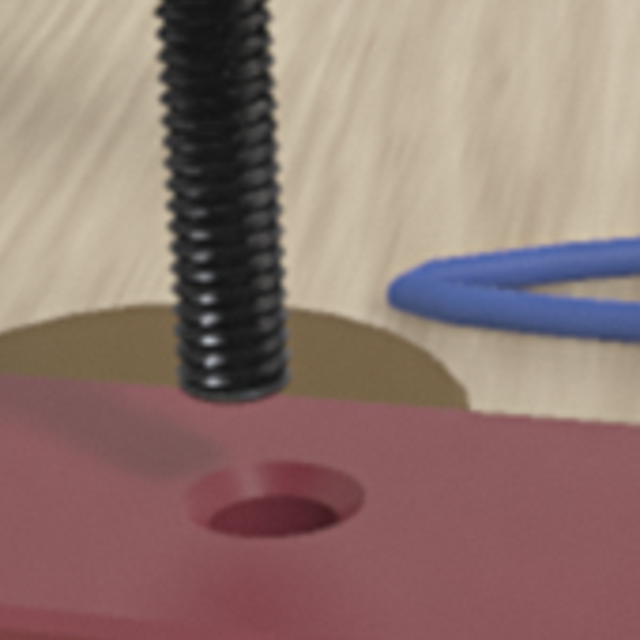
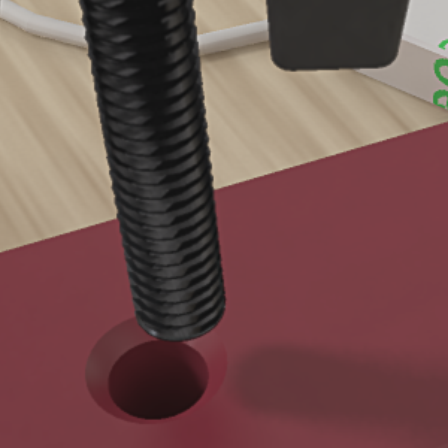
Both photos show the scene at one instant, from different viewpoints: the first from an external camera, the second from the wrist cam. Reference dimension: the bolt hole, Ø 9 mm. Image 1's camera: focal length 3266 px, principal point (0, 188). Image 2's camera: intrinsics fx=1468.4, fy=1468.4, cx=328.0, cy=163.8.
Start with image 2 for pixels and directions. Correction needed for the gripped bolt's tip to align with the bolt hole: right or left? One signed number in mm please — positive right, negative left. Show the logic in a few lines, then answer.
Tip at (180, 308), bolt hole at (156, 366)
Gap along the axis ≈ 7.8 mm
Pushed straight in, it lands at (189, 366)
Its miss has a component of 32.3 px right
Scale that way ≈ 11.38 px/mm
Offset = 32.3 / 11.38 = 2.8 mm
=> -2.8
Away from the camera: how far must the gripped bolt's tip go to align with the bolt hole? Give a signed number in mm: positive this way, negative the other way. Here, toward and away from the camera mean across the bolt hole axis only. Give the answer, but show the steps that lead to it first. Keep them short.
Image 2: tip at (180, 308), bolt hole at (156, 366)
Image 1: tip at (234, 384), bolt hole at (272, 498)
Let g be the gap along the axis, d the offset away from image 2's camera, and s the offset to the right in image 2
s ≈ 2.8 mm
In image 2 it looks 4.4 mm out along the axis: 0.64 g + 0.77 d - 0.01 s = 4.4
In image 1 it looks 7.9 mm out along the axis: 0.91 g - 0.36 d + 0.2 s = 7.9
Solving: g = 7.8 mm, d = -0.7 mm
=> 0.7
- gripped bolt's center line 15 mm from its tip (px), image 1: (222, 175)
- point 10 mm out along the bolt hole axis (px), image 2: (143, 290)
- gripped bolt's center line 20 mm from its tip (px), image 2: (155, 134)
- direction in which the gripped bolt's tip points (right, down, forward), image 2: [0.02, 0.73, 0.69]
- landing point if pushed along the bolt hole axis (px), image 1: (240, 488)
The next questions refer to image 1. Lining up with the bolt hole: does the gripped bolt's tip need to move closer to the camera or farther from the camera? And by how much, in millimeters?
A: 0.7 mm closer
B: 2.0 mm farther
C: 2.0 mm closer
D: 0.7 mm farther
C
